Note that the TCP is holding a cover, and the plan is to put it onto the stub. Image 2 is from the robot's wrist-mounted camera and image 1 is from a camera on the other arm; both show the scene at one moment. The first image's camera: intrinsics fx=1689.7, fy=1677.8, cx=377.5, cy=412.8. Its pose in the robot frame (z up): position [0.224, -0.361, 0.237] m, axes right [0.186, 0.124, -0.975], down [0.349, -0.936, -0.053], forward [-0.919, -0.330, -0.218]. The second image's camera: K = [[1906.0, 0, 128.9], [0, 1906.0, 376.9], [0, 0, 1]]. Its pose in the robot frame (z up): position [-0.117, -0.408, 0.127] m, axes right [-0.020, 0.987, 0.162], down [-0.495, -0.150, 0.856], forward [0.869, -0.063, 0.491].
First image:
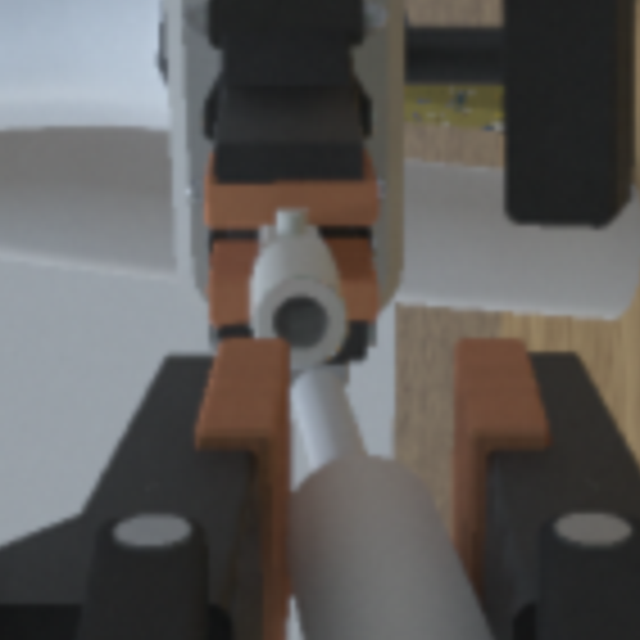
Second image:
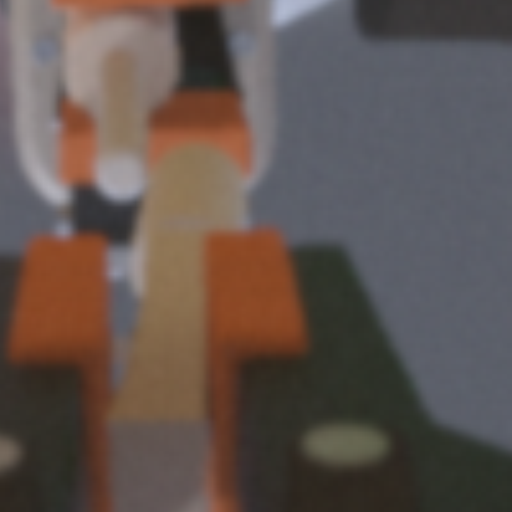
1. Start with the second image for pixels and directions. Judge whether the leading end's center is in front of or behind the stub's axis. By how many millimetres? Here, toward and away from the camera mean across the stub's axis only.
1.9 mm behind
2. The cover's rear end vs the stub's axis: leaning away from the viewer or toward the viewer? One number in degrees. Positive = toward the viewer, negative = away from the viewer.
4.0
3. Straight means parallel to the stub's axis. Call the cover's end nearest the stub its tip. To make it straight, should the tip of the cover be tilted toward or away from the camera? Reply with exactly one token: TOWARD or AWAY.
TOWARD
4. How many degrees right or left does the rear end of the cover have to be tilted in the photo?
4.7° right.
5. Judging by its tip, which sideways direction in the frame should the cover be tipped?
Left
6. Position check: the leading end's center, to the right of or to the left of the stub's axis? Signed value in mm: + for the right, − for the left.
7.3
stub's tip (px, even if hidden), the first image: (317, 390)
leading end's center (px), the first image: (300, 322)
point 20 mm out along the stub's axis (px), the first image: (300, 333)
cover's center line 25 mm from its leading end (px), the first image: (295, 277)
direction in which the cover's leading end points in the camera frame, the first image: [0.07, 0.27, -0.96]
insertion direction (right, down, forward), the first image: [0.14, 0.35, -0.93]
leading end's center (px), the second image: (196, 190)
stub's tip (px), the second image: (122, 175)
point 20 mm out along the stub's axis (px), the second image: (124, 252)
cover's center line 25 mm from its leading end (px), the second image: (184, 274)
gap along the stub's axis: 0.6 mm
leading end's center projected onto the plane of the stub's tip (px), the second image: (196, 187)
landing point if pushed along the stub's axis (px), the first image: (301, 324)
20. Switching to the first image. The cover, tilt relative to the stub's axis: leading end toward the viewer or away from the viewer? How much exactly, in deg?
5.7° toward
